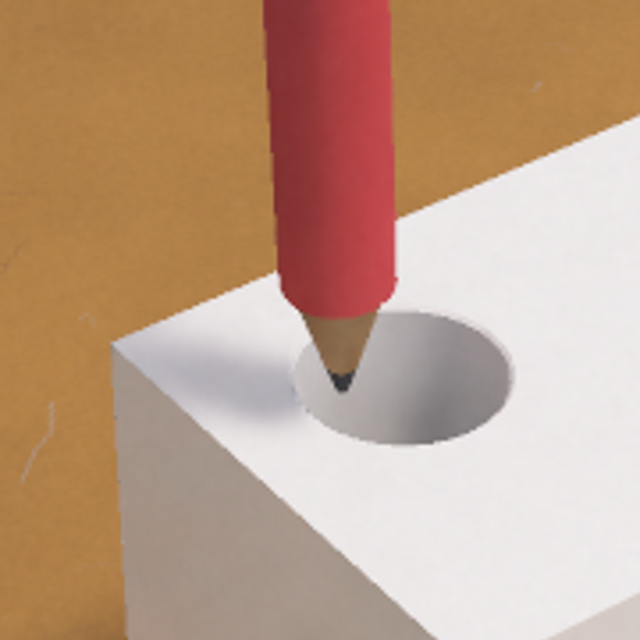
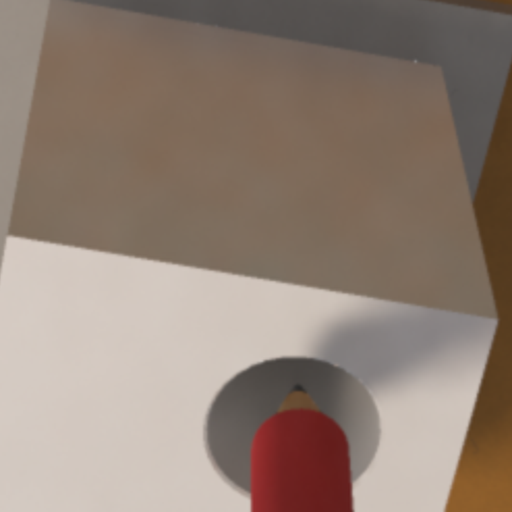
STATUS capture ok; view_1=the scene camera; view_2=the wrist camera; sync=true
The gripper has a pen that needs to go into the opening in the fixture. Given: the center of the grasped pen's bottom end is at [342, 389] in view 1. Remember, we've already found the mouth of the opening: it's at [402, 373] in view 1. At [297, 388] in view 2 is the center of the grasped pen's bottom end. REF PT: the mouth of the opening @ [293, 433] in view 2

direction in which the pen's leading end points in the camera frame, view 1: [0.00, 0.66, 0.75]
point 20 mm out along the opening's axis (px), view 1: [405, 155]
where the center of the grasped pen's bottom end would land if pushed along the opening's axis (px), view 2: [297, 375]
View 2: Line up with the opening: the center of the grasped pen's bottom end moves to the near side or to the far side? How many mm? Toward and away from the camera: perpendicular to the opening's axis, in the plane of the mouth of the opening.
6 mm to the far side
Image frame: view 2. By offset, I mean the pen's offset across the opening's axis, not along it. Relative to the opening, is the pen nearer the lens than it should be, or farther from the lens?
Nearer
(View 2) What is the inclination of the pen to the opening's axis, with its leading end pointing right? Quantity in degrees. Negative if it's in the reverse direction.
1
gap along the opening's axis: 2 mm
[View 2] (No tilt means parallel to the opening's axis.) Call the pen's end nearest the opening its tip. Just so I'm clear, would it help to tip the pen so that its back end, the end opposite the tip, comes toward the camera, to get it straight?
No
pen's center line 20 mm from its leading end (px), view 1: [333, 177]
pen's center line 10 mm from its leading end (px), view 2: [300, 447]
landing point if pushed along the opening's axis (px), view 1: [342, 411]
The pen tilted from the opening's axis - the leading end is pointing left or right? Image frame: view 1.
right
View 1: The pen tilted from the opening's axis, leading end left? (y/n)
no
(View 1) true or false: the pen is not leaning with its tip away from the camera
false
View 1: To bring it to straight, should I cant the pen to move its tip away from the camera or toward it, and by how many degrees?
Tip toward the camera, 3°
